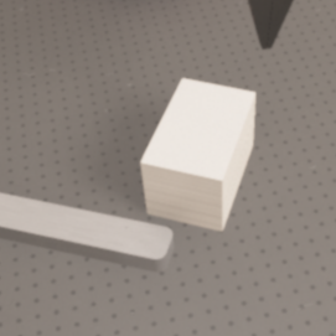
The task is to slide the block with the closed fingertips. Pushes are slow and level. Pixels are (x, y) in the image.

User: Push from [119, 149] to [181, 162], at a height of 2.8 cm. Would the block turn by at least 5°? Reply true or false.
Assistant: true
